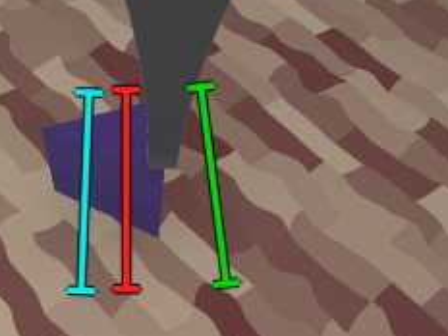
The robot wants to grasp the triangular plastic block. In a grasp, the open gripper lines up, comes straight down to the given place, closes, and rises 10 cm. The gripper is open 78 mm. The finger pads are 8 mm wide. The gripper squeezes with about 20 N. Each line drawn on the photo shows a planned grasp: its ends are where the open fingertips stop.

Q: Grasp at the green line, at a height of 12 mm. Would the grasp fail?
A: Yes.
